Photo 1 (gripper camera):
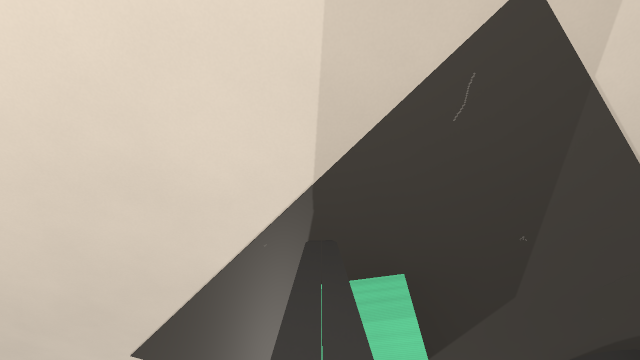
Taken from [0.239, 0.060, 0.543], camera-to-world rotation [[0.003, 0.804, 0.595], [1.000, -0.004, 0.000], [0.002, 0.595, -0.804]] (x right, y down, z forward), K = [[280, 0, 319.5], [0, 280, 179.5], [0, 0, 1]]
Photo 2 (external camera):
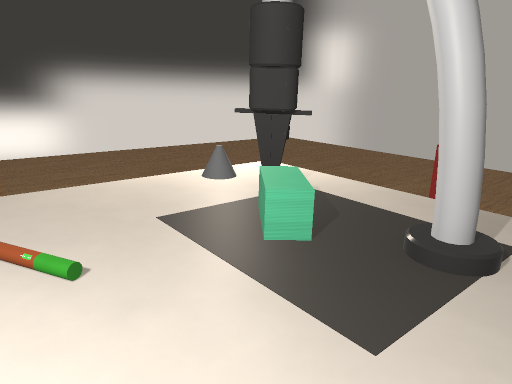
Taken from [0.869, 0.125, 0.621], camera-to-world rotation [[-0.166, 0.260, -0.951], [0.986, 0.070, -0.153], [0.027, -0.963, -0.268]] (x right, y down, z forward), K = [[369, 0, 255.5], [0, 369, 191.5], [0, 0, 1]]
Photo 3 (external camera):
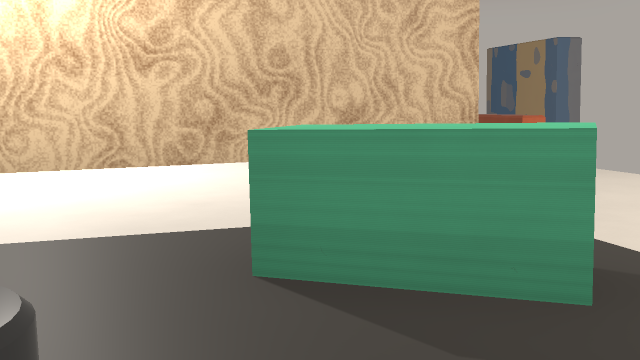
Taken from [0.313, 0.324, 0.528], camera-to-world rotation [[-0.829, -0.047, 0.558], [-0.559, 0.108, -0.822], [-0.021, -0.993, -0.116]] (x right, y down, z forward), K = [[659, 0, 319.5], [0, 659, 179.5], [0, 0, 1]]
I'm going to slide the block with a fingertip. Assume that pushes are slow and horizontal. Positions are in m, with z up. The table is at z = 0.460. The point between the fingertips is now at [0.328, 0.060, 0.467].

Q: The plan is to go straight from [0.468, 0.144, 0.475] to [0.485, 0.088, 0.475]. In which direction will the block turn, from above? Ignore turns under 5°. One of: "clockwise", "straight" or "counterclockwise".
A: clockwise
